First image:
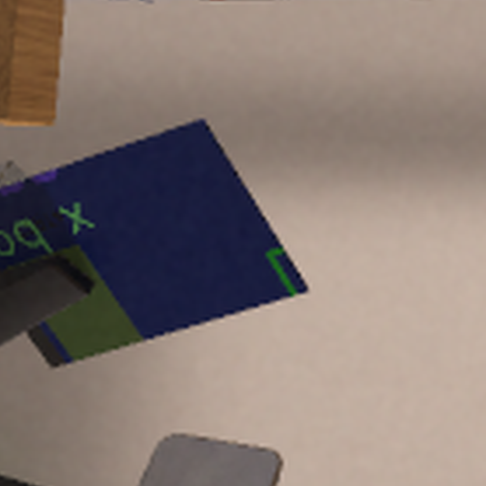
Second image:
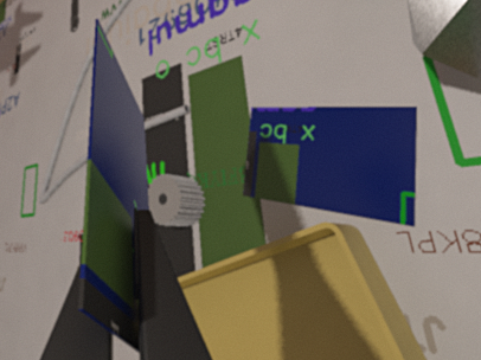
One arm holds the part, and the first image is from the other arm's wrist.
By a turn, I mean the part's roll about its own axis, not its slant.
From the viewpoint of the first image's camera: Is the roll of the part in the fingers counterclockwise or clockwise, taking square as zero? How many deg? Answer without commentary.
clockwise, 18 degrees

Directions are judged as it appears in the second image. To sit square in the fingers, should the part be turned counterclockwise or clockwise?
clockwise

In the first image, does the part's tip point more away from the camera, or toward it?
toward

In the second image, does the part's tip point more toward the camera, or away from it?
away
